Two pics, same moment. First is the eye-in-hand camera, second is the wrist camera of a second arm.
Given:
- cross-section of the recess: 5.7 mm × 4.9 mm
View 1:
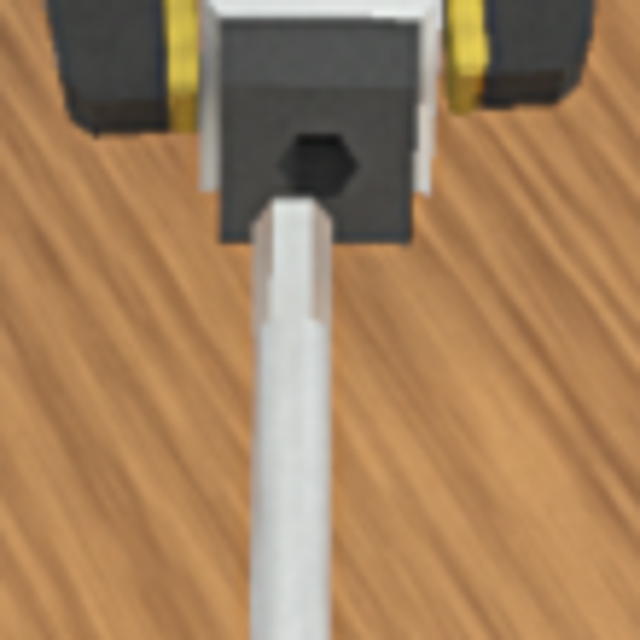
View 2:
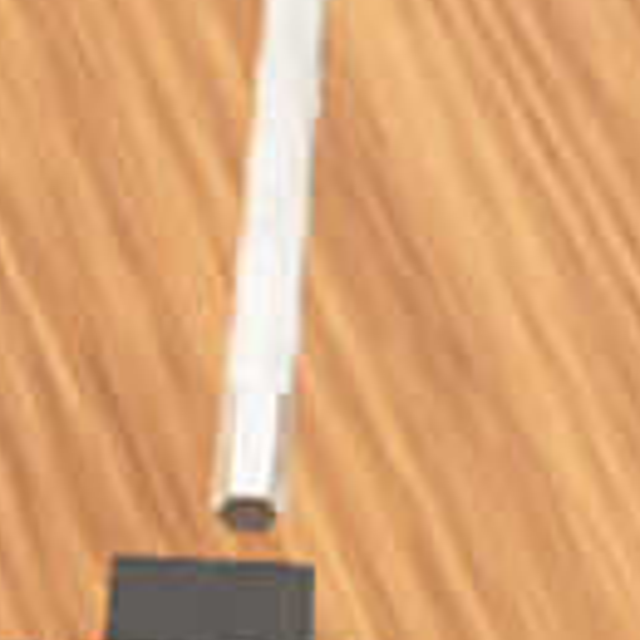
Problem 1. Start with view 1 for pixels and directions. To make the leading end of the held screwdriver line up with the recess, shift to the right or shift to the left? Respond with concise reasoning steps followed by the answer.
Tip at (293, 220), recess at (317, 166)
Gap along the axis ≈ 6.3 mm
Pushed straight in, it lands at (294, 164)
Its miss has a component of 23.6 px to the left
Scale that way ≈ 14.74 px/mm
Offset = 23.6 / 14.74 = 1.6 mm
=> Right
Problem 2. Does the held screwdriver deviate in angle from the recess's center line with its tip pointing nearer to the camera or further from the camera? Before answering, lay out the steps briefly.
Tip at (293, 220)
30 mm back along its center line: (290, 601)
If it were straight, that would be at (290, 516)
The difference has a component of 95.3 px further from the camera
At about 12.76 px/mm, that's 95.3 / 12.76 = 7.5 mm
Its rear end leans asin(7.5 / 30) = 14° that way, so its tip points nearer to the camera
=> Nearer
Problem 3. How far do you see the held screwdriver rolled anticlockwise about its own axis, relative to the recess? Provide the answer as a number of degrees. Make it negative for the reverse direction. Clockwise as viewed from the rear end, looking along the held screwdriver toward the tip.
3
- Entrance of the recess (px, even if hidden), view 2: (217, 596)
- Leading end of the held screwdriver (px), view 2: (247, 514)
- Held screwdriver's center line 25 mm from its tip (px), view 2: (271, 263)
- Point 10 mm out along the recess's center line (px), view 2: (228, 466)
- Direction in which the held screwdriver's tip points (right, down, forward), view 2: [-0.08, 0.77, -0.64]
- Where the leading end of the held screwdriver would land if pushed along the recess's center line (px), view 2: (240, 597)
